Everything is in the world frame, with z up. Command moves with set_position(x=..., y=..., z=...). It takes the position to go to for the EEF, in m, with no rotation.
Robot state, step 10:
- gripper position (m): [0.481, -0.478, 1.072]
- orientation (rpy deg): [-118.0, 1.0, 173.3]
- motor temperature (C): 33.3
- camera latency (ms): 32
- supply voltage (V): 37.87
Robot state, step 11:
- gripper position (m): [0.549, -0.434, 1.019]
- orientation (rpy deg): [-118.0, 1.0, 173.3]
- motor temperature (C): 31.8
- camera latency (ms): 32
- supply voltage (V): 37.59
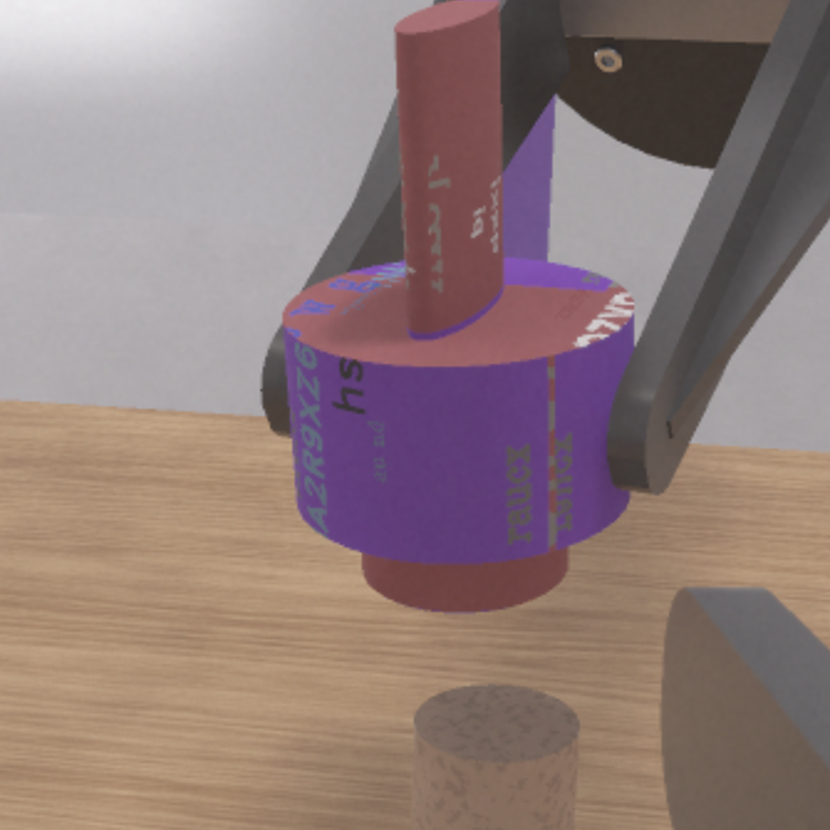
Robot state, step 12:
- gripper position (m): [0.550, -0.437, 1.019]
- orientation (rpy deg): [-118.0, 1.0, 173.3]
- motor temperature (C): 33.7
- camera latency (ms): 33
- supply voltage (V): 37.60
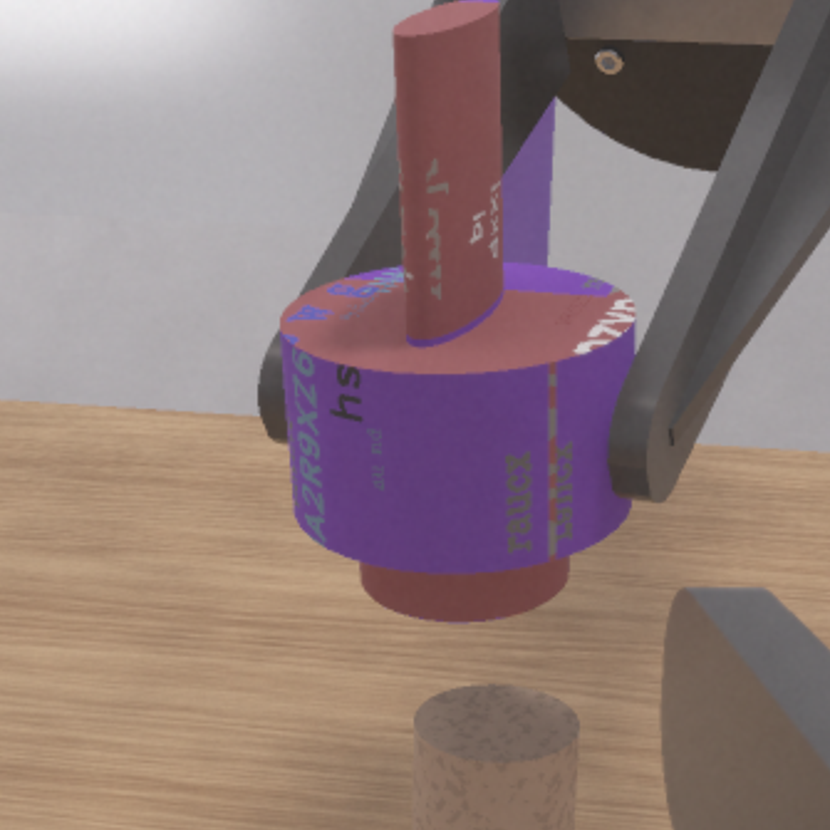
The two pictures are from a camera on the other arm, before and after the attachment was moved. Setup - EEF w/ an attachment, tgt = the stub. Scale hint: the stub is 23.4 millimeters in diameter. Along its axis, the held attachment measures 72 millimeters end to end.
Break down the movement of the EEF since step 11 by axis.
[0.001, -0.003, 0.000]
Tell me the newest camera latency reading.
33 ms
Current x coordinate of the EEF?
0.550
